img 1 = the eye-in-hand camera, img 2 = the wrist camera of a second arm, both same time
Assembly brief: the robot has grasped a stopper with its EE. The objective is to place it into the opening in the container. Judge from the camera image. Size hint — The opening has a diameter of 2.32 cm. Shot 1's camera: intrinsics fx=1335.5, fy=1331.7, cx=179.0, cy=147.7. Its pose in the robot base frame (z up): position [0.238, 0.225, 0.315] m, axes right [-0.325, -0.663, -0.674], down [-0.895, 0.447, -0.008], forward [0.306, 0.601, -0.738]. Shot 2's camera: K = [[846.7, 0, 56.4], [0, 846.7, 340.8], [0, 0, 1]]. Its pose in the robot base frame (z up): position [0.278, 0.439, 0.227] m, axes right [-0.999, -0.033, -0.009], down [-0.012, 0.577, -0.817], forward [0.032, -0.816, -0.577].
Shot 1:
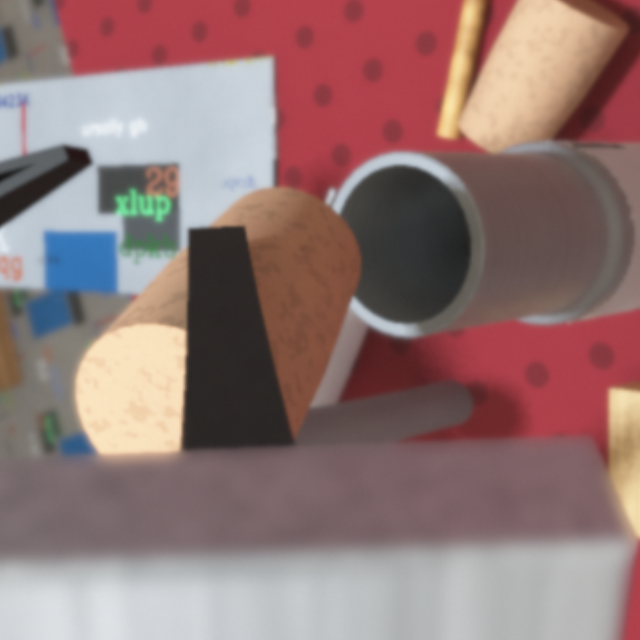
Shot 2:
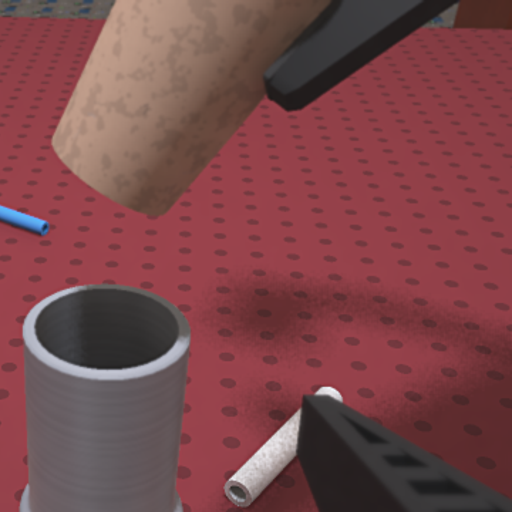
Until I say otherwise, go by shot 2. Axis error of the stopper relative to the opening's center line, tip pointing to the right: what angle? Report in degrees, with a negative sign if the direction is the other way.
-29.9
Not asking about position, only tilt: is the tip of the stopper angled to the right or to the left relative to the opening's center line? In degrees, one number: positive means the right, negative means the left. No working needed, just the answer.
-29.9
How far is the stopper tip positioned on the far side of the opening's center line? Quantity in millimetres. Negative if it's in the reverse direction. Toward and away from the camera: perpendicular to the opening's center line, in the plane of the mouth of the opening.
0.0
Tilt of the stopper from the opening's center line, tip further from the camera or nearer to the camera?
Nearer
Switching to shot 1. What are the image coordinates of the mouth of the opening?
[400, 244]
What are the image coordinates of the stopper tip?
[289, 253]
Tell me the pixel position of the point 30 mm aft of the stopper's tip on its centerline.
[201, 383]
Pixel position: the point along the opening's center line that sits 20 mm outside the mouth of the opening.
[318, 251]
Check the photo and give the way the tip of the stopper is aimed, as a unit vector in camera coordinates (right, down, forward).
[0.39, -0.42, 0.82]
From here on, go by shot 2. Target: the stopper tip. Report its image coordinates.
[111, 173]
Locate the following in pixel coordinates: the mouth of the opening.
[106, 326]
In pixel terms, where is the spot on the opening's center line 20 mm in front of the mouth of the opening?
[109, 213]
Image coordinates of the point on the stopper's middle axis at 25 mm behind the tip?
[213, 13]
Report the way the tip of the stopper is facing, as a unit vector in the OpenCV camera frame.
[-0.49, 0.73, 0.48]
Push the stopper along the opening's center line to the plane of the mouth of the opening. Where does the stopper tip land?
[106, 326]
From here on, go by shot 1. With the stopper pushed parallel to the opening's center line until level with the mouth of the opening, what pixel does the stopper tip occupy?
[400, 244]
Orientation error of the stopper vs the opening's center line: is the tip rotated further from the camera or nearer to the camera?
Further
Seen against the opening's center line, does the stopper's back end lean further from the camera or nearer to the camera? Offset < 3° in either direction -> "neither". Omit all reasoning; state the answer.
Nearer
